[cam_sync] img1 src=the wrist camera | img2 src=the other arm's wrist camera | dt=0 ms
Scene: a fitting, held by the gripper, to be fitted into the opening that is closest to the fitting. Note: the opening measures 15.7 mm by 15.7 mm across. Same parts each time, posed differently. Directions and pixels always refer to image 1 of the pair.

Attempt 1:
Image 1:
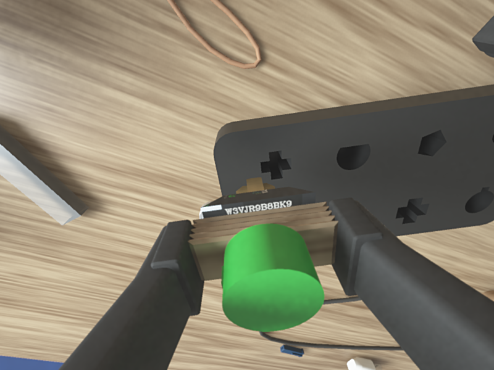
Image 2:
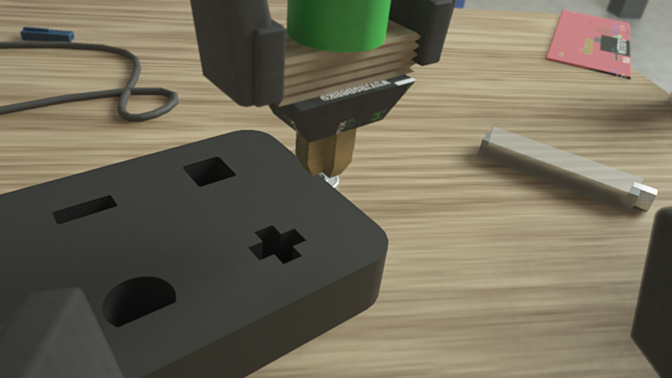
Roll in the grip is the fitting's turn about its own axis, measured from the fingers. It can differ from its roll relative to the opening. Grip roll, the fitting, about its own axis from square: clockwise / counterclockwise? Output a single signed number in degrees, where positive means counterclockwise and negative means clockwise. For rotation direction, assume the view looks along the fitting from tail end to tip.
0

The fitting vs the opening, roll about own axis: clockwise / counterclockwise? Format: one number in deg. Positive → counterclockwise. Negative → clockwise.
0

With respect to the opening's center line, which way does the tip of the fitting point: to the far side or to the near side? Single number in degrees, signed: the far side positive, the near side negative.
0

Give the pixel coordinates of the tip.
[254, 188]

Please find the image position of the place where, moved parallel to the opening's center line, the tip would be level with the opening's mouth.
[251, 165]

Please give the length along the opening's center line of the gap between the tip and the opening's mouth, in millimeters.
23.2

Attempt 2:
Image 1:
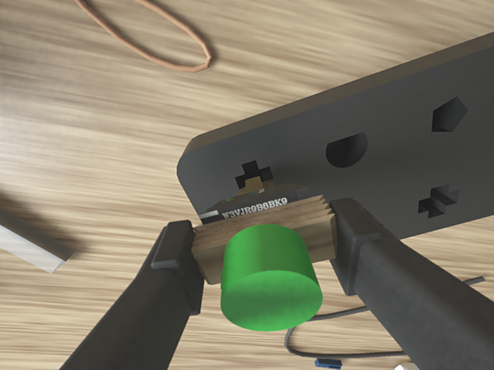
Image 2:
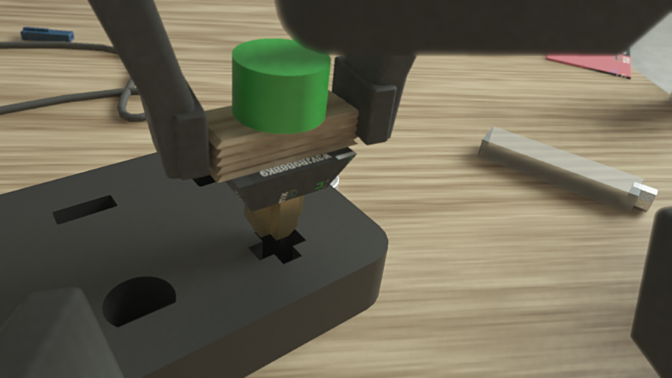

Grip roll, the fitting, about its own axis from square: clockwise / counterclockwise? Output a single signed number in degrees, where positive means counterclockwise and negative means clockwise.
9

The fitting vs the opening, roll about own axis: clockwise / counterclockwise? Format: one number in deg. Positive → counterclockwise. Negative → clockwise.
-2

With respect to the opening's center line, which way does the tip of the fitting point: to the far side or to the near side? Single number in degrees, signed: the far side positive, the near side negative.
0

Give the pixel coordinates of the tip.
[256, 187]

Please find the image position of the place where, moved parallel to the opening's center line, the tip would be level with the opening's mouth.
[256, 183]

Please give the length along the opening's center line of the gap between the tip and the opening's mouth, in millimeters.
4.0

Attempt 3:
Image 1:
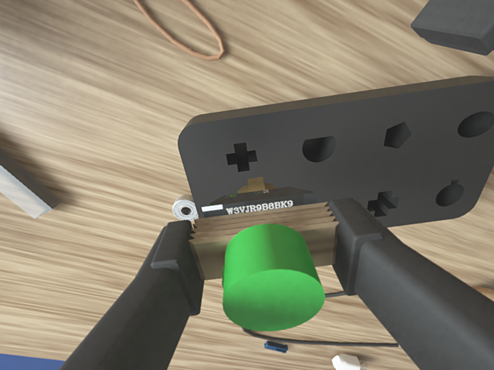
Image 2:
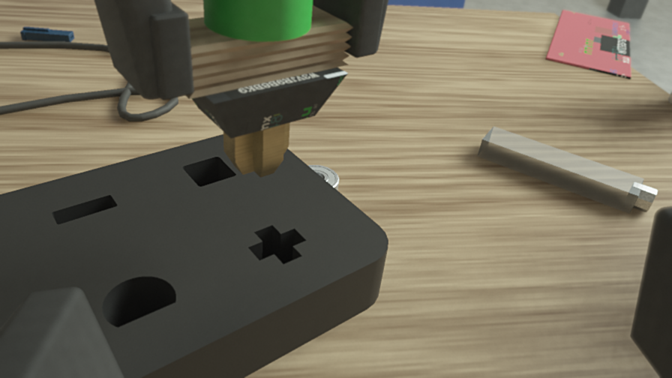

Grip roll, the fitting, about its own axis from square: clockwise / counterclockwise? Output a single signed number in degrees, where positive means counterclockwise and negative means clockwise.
0

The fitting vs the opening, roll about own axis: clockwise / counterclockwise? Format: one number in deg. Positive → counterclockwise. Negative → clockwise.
0

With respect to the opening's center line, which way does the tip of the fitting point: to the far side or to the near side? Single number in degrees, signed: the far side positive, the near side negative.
0

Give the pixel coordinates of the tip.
[256, 188]

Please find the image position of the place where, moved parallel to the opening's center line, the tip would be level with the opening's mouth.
[251, 163]

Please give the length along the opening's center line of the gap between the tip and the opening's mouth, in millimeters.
26.1

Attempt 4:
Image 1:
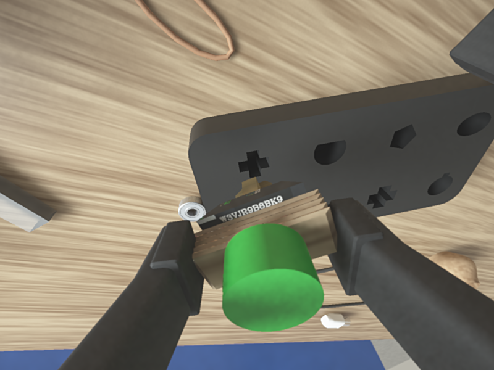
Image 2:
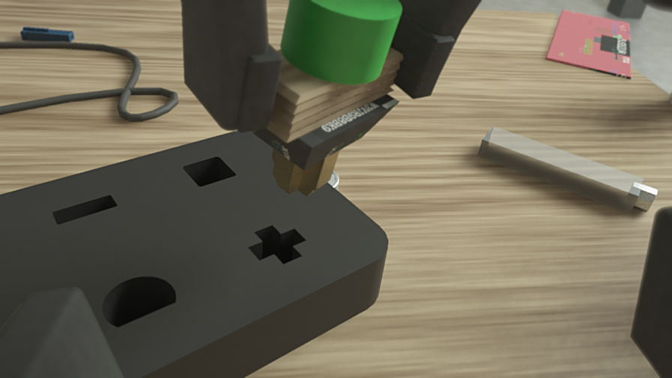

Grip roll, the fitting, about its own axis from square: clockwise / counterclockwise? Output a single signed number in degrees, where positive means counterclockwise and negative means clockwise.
15

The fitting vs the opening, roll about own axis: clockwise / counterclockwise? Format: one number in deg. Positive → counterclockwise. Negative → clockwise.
15

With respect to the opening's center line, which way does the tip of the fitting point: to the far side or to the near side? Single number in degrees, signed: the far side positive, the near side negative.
10

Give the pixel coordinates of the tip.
[254, 188]

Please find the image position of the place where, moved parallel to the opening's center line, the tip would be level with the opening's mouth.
[246, 161]

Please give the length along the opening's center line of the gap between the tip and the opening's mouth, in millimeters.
21.7

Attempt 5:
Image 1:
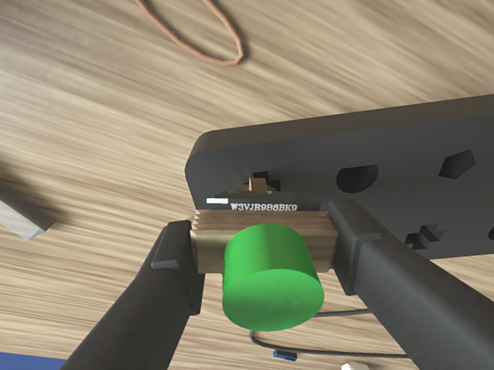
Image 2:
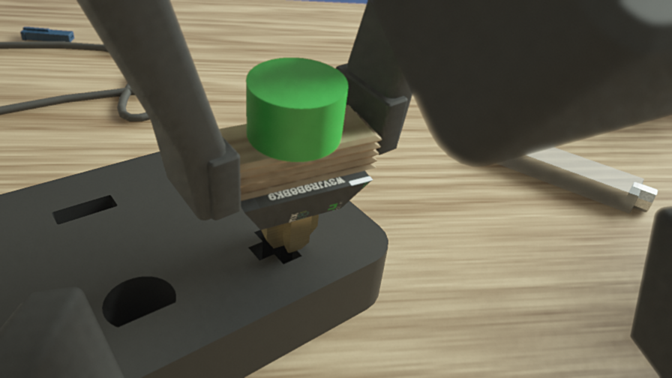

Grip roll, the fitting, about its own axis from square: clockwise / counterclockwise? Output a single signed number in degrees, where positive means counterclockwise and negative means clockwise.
-10

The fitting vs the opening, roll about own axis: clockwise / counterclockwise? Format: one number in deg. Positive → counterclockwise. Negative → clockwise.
-10

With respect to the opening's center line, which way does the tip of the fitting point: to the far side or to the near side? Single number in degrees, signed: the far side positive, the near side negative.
4

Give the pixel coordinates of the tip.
[255, 188]

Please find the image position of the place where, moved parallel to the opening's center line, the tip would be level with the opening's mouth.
[254, 187]

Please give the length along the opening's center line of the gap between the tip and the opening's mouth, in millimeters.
1.1

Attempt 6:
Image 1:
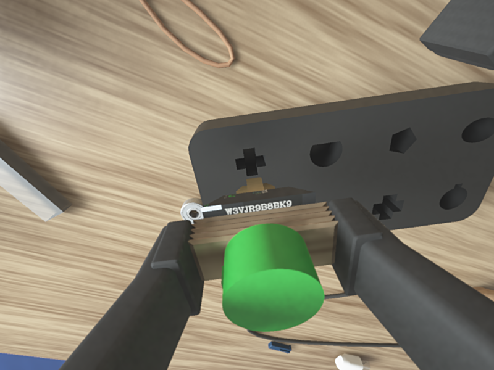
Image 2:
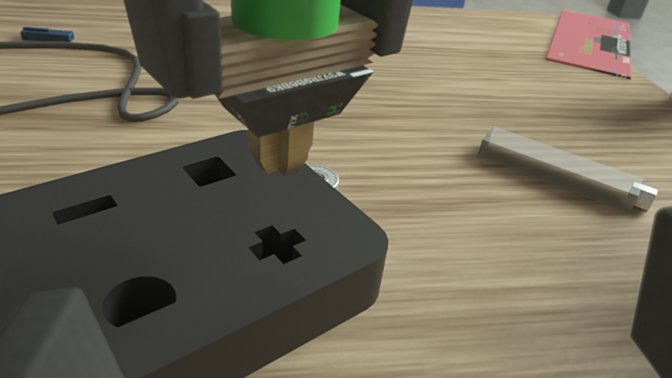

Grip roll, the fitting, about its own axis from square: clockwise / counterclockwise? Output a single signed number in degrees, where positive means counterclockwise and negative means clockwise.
0

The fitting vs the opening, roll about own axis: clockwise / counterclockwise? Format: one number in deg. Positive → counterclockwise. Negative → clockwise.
0

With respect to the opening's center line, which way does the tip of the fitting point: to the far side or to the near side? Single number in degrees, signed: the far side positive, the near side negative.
0

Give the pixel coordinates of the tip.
[254, 188]

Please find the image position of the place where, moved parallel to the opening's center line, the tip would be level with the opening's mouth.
[250, 162]

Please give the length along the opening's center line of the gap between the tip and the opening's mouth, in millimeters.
27.1
